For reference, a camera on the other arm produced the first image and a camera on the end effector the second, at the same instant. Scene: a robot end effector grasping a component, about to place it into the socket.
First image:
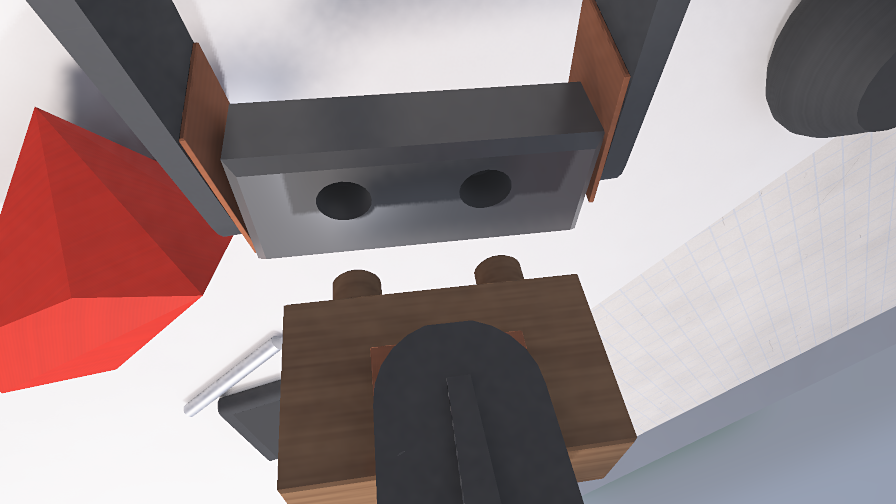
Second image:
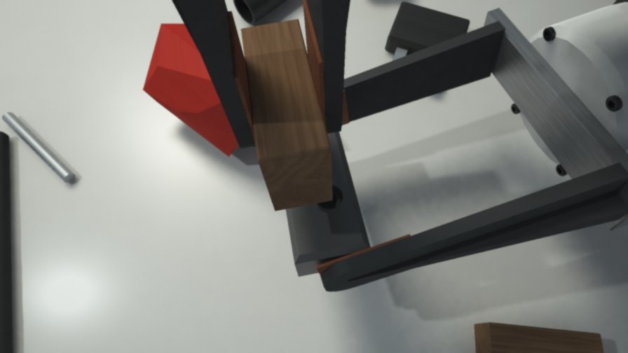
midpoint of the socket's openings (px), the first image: [415, 195]
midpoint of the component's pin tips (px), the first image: [427, 274]
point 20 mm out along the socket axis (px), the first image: [431, 291]
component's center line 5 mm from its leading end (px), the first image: [431, 298]
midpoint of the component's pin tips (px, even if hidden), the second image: [294, 157]
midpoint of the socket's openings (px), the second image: [322, 166]
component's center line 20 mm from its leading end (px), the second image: [287, 118]
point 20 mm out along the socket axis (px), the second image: [320, 132]
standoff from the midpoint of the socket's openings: 10.2 mm
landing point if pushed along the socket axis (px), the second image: [297, 173]
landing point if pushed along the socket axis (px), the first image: [420, 229]
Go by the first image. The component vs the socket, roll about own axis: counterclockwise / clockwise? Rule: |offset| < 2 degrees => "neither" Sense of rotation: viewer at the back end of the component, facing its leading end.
neither
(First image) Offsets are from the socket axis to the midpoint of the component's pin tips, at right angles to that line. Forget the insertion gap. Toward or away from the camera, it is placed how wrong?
Too far away from the camera
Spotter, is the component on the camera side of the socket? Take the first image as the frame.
No
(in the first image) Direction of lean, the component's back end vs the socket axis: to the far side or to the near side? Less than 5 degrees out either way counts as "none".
none
